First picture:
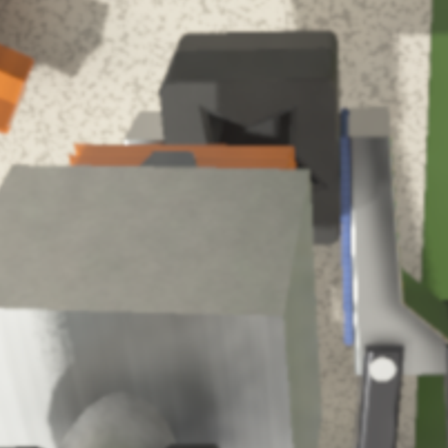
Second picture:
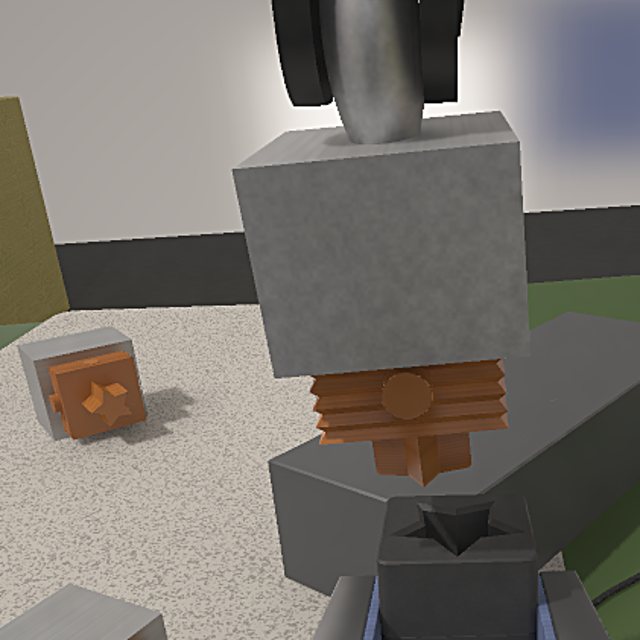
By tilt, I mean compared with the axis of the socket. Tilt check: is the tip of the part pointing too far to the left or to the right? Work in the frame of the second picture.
right
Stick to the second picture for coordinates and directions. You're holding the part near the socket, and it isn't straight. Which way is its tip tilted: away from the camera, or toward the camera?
away
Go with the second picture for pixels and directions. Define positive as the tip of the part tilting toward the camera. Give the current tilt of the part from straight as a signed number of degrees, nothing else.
-7.4
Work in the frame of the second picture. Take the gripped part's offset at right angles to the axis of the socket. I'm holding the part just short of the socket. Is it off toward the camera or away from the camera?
It's off away from the camera.
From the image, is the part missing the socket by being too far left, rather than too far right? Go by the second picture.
Yes
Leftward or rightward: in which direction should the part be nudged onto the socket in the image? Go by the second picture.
Rightward
